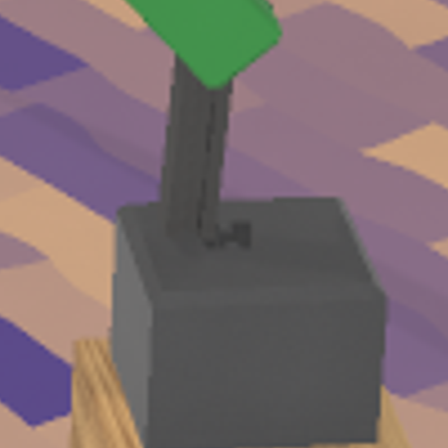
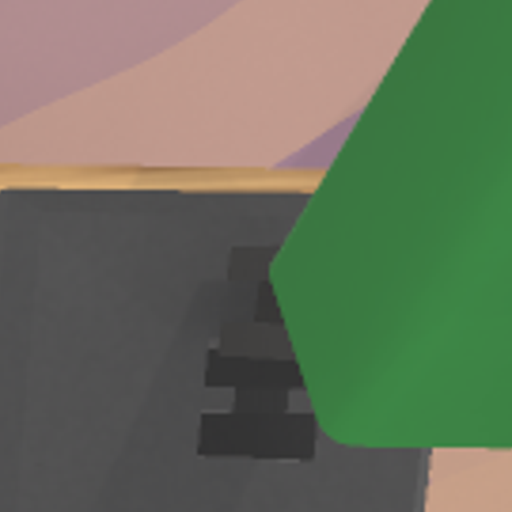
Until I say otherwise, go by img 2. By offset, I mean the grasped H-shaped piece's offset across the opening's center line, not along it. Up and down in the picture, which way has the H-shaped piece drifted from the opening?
Up
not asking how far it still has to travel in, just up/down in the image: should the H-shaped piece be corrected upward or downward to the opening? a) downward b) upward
a
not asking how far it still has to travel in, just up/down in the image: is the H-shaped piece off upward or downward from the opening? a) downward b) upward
b
